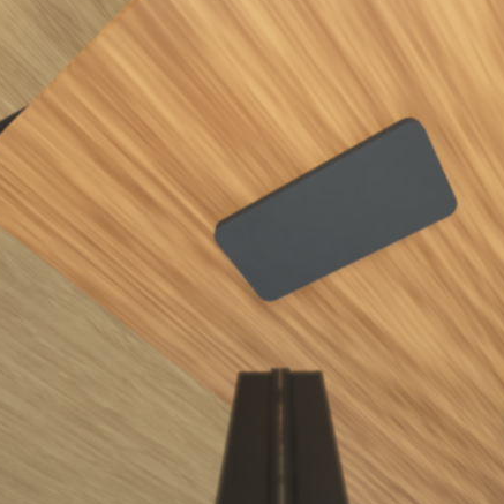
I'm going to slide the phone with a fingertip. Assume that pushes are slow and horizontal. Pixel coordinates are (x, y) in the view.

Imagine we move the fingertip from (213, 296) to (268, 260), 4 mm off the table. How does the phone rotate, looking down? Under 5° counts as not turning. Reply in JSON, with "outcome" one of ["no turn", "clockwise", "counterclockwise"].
{"outcome": "no turn"}
